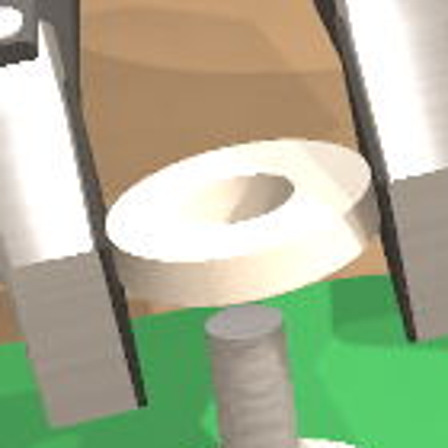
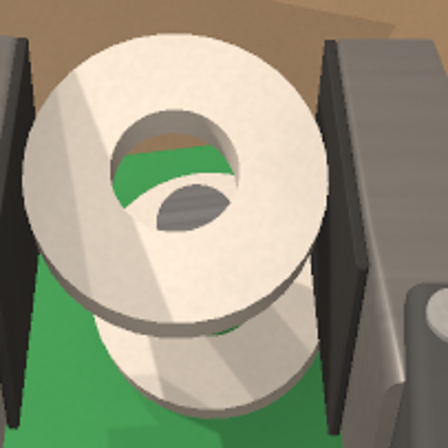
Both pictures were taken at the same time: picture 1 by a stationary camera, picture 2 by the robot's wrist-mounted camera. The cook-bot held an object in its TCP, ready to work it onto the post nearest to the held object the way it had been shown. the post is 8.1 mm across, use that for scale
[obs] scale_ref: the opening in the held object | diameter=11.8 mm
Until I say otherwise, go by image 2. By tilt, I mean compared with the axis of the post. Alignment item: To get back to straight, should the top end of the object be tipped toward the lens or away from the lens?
The top end should be tipped 2° away from the lens.

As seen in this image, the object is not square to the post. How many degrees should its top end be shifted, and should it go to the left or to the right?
5 degrees, to the left

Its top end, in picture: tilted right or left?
right

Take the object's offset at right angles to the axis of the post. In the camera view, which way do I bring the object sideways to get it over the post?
To the right
